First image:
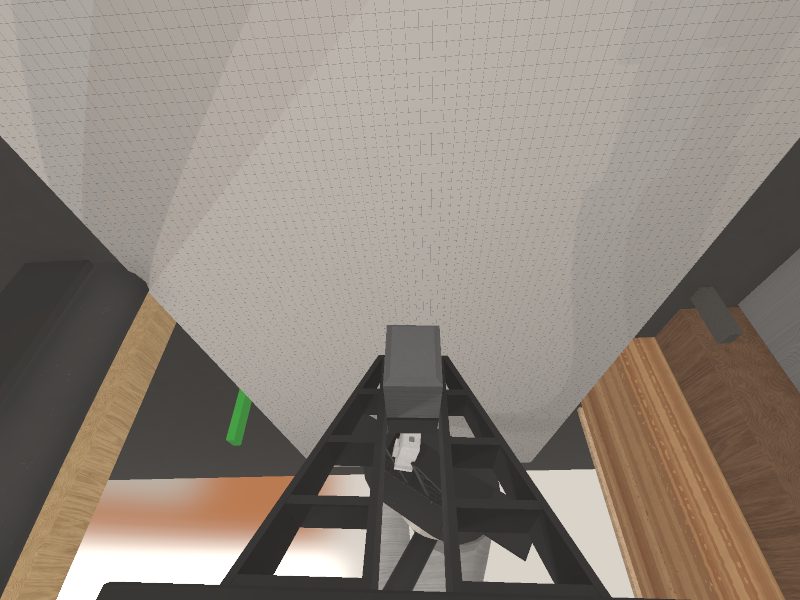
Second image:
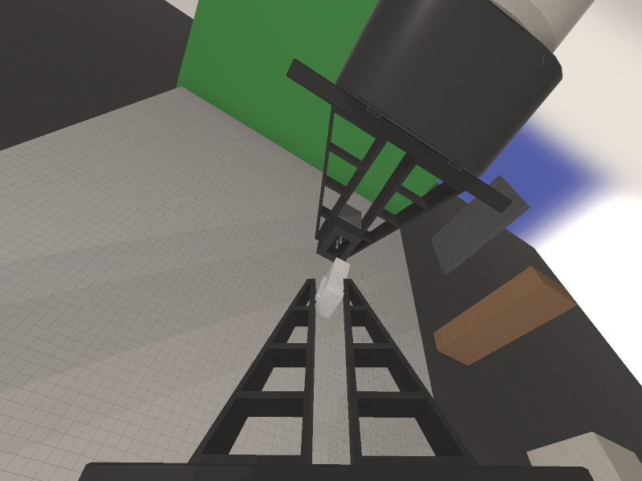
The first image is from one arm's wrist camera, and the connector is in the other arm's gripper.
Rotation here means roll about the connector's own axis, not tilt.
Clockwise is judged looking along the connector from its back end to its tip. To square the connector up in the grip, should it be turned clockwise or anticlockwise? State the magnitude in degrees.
25.8 degrees anticlockwise
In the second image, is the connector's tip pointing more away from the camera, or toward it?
away
